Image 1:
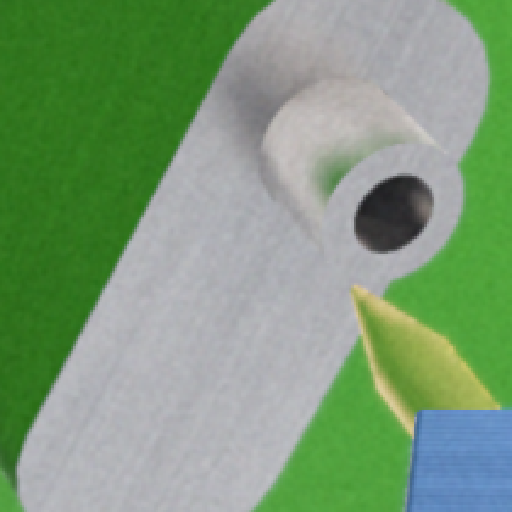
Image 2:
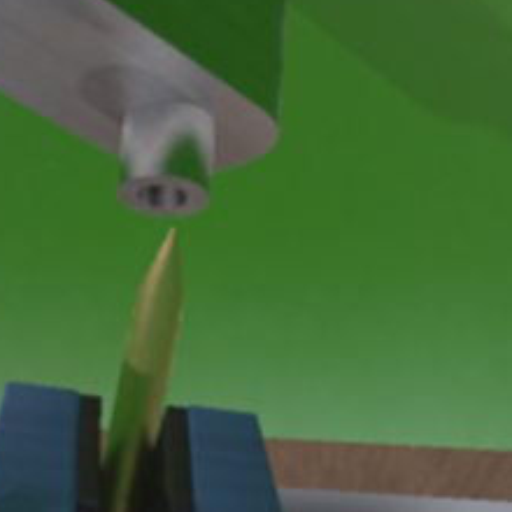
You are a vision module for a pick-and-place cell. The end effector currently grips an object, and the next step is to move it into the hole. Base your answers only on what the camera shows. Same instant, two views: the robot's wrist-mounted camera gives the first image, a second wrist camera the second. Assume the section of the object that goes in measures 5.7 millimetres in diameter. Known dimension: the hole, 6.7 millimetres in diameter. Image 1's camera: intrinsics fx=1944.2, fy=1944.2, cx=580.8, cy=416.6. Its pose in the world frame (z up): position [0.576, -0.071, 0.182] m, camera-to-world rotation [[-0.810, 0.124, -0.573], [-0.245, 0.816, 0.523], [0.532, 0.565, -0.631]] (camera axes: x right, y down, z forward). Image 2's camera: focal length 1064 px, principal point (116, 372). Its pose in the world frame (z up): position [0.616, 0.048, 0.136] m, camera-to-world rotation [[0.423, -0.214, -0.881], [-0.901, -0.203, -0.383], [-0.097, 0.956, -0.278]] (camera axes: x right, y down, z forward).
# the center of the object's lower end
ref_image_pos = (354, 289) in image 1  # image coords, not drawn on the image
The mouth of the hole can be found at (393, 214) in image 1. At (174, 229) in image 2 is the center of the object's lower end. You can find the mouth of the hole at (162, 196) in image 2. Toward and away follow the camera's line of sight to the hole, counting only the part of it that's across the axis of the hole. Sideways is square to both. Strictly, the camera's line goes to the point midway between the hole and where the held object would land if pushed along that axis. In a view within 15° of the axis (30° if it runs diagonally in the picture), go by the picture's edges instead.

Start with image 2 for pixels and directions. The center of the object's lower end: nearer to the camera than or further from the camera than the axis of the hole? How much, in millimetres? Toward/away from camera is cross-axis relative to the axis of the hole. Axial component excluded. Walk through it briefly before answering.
Image 2: tip at (174, 229), hole at (162, 196)
Image 1: tip at (354, 289), hole at (393, 214)
Let g be the gap along the axis, d the offset away from image 2's camera, and s the offset to the right in image 2
s ≈ 1.8 mm
In image 2 it looks 3.8 mm out along the axis: 0.9 g + 0.43 d = 3.8
In image 1 it looks -5.6 mm across the axis (right is positive): 0.93 d + 0.38 s = -5.6
Solving: g = 7.5 mm, d = -6.8 mm
Final answer: 6.8 mm nearer

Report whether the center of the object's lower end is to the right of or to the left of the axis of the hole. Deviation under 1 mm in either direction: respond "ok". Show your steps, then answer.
Tip at (174, 229), hole at (162, 196)
Gap along the axis ≈ 7.4 mm
Pushed straight in, it lands at (179, 173)
Its miss has a component of 14.8 px to the right
Scale that way ≈ 8.02 px/mm
Offset = 14.8 / 8.02 = 1.8 mm
Final answer: Right

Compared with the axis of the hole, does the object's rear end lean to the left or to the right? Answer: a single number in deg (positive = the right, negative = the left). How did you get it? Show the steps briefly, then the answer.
Tip at (174, 229)
30 mm back along its center line: (125, 470)
If it were straight, that would be at (153, 476)
The difference has a component of 28.1 px to the left
At about 8.96 px/mm, that's 28.1 / 8.96 = 3.1 mm
Its rear end leans asin(3.1 / 30) = 6° that way, so its tip points to the right
Final answer: -6
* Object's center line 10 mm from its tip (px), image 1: (424, 380)
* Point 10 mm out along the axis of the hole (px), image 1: (460, 285)
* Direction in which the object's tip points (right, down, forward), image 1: [-0.53, -0.64, 0.56]
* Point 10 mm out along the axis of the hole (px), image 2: (156, 269)
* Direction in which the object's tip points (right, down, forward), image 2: [0.20, -0.94, 0.29]
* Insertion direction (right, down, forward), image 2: [0.10, -0.96, 0.28]
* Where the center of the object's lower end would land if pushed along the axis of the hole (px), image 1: (307, 235)
